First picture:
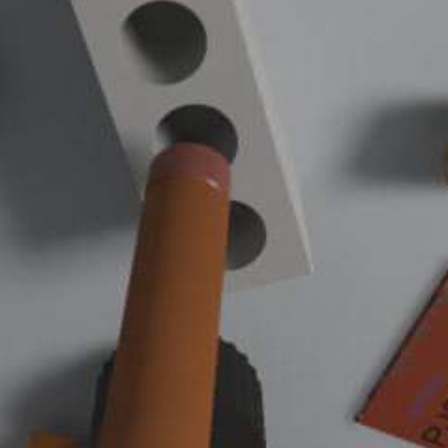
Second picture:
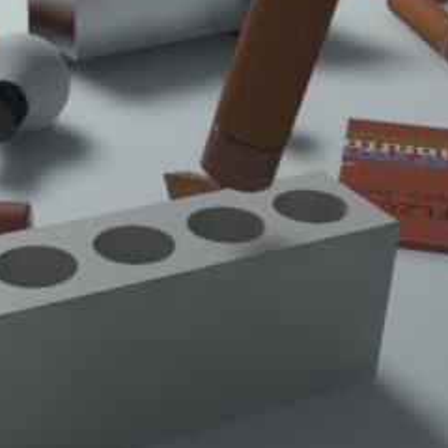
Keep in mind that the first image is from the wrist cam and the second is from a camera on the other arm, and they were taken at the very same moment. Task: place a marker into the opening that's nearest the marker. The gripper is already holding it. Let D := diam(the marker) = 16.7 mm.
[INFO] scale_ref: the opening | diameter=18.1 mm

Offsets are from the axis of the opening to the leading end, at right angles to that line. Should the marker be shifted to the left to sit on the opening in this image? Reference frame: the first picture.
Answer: No
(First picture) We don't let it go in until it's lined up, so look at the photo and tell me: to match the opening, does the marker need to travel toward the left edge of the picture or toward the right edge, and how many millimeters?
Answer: Toward the right edge, 0.8 mm
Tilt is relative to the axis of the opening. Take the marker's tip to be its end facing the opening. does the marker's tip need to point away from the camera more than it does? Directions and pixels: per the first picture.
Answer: yes
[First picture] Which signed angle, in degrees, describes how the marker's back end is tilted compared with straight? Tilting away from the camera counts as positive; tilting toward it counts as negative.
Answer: +13°
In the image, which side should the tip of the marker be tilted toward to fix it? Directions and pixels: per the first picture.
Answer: Left
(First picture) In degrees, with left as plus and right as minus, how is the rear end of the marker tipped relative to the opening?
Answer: +4°
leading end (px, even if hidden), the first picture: (190, 173)
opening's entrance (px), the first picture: (195, 143)
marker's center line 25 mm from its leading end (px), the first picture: (179, 257)
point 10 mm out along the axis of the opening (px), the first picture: (194, 163)
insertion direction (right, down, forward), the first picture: [0.07, -0.45, 0.89]
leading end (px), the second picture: (235, 175)
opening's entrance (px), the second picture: (226, 224)
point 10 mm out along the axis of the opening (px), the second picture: (229, 184)
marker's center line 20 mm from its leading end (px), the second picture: (263, 92)
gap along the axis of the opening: 12.4 mm
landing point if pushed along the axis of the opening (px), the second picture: (231, 225)
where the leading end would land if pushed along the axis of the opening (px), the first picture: (191, 147)
